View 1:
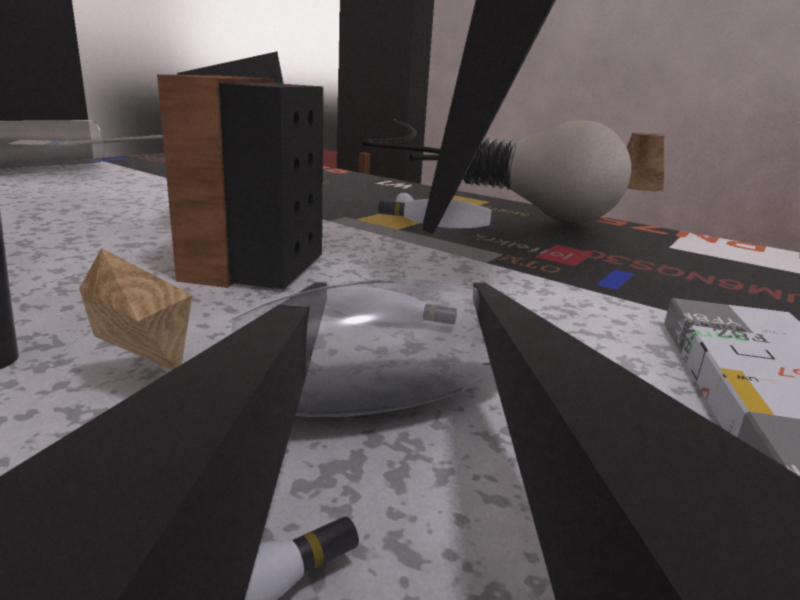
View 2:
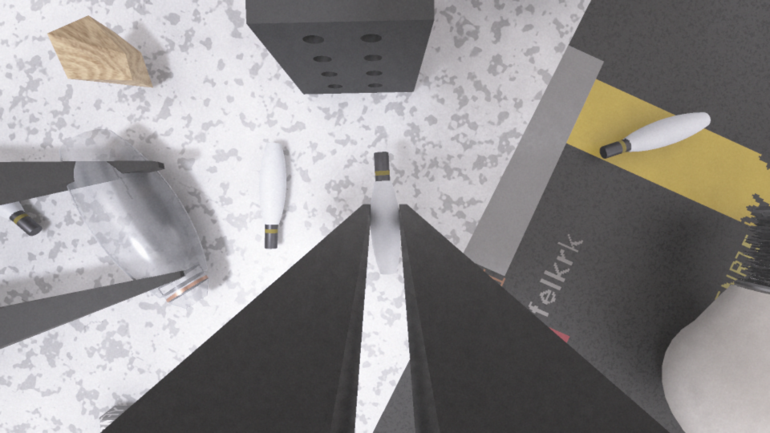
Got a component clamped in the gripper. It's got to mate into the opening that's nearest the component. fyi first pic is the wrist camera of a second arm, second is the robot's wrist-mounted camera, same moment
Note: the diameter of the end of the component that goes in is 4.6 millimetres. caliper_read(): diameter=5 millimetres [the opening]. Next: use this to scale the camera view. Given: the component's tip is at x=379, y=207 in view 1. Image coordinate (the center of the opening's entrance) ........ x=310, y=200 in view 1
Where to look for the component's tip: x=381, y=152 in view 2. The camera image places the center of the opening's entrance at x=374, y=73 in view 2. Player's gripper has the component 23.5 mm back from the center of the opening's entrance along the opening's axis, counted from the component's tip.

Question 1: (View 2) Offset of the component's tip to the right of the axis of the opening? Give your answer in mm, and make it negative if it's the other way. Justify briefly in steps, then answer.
Tip at x=381, y=152, opening at x=374, y=73
Gap along the axis ≈ 23.5 mm
Pushed straight in, it lands at x=379, y=73
Its miss has a component of 5.1 px to the right
Scale that way ≈ 3.34 px/mm
Offset = 5.1 / 3.34 = 1.5 mm
Final answer: 1.5

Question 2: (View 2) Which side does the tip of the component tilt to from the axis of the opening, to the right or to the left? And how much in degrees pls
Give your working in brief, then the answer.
Tip at x=381, y=152
30 mm back along its center line: x=386, y=250
If it were straight, that would be at x=383, y=250
The difference has a component of 3.6 px to the right
At about 3.26 px/mm, that's 3.6 / 3.26 = 1.1 mm
Its rear end leans asin(1.1 / 30) = 2° that way, so its tip points to the left
Final answer: 2° left

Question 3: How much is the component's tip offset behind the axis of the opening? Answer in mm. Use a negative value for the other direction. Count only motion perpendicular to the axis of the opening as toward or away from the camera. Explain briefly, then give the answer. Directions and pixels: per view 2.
View 2: tip at x=381, y=152, opening at x=374, y=73
View 1: tip at x=379, y=207, opening at x=310, y=200
Let g be the gap along the axis, d the offset away from view 2's camera, and s the offset to the right in view 2
s ≈ 1.5 mm
In view 2 it looks 22.6 mm out along the axis: 0.96 g + 0.29 d = 22.6
In view 1 it looks 0.0 mm across the axis (down is positive): 0.98 d - 0.21 s = 0.0
Solving: g = 23.4 mm, d = 0.3 mm
Final answer: 0.3

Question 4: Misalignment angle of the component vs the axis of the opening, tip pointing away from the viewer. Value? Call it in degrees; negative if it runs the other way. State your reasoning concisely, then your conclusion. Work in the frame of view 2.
If it were straight, the component would be seen about 84° from end-on
It's seen about 84° from end-on
Its rear end leans 84 - 84 = 0°
Final answer: 0
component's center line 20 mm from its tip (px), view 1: x=439, y=212
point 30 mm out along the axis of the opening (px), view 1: x=397, y=209
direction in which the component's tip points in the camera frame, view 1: [-0.99, -0.11, 0.11]
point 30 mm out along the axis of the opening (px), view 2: x=376, y=174
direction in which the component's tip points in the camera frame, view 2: [-0.06, -1.00, -0.06]
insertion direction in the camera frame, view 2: [-0.02, -1.00, -0.05]
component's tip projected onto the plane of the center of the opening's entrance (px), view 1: x=312, y=200

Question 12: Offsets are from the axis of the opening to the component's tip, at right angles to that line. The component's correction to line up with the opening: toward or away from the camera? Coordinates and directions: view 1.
Toward
